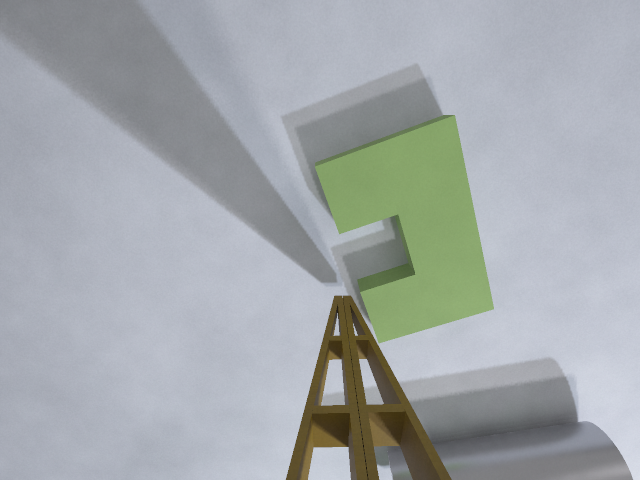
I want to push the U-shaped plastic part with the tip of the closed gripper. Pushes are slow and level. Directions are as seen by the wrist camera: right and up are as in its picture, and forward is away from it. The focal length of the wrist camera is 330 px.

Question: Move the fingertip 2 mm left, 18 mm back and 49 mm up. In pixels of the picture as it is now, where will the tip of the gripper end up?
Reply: [340, 186]

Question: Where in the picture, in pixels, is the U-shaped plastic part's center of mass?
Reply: [414, 236]

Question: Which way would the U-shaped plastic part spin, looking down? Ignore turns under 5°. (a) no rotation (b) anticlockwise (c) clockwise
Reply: c

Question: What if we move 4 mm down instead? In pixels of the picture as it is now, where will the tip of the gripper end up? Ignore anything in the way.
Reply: [341, 307]

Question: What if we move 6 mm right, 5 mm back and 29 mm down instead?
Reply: [355, 367]
